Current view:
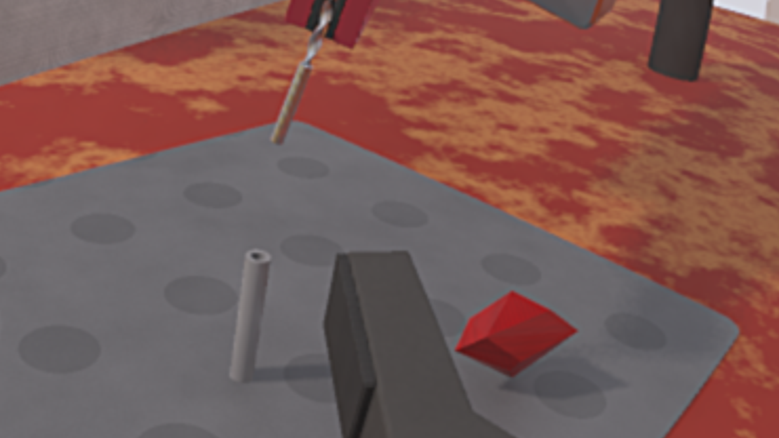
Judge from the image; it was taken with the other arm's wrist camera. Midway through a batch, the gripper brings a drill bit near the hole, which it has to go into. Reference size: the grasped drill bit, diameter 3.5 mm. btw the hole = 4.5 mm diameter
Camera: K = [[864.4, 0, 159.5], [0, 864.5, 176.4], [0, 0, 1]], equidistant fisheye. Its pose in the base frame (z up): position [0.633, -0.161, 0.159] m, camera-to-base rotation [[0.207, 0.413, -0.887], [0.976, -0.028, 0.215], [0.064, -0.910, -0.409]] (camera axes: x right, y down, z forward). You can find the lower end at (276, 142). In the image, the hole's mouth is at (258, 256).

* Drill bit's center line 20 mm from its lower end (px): (302, 75)
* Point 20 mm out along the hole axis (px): (266, 191)
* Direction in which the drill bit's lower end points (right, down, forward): [-0.28, 0.83, 0.48]
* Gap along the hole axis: 35 mm
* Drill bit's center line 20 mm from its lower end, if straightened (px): (285, 70)
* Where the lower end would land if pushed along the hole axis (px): (261, 256)
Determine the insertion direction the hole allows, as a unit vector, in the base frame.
[0.00, 0.00, -1.00]
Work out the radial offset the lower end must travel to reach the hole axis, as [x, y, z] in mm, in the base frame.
[-0.4, -0.9, 0.0]
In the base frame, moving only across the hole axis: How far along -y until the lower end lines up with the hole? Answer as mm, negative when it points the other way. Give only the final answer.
1
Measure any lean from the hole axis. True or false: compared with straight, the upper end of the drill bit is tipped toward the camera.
True
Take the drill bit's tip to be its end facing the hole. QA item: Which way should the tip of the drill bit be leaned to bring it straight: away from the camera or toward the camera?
The tip should be leaned 3° toward the camera.
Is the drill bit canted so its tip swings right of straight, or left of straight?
Left
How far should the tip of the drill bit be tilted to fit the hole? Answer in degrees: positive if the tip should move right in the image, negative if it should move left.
+13°
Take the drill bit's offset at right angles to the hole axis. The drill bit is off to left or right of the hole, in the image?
Right
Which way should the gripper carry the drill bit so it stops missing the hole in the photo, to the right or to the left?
It should carry it to the left.
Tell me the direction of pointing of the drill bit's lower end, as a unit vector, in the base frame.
[-0.14, -0.19, -0.97]
